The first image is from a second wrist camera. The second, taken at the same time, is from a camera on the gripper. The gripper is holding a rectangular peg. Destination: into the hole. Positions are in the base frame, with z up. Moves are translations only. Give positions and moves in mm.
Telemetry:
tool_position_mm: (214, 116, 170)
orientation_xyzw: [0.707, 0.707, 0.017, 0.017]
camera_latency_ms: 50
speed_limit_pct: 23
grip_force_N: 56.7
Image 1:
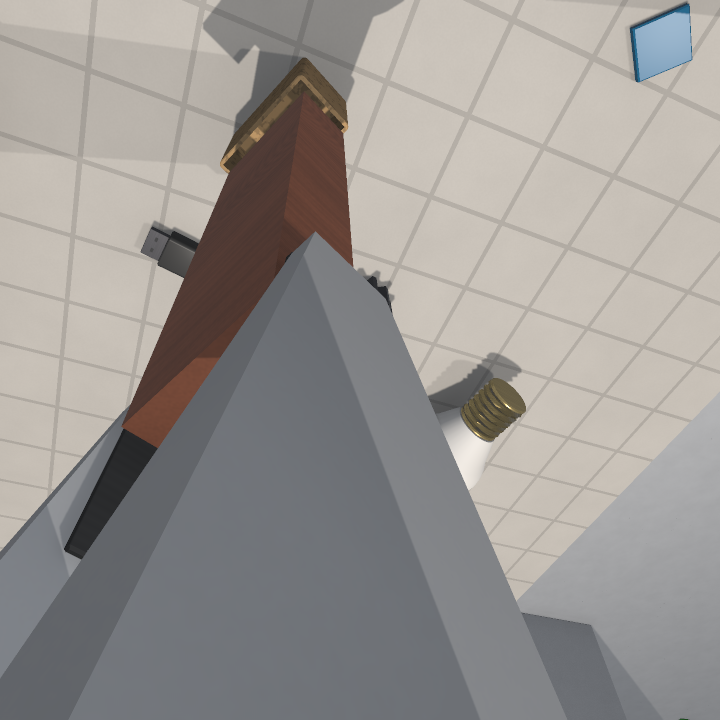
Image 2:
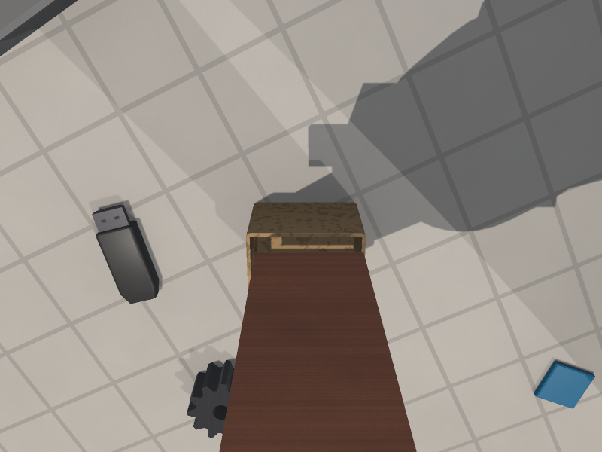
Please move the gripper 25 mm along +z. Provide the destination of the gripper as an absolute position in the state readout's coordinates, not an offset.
(214, 116, 195)
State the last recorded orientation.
[0.707, 0.707, 0.017, 0.017]
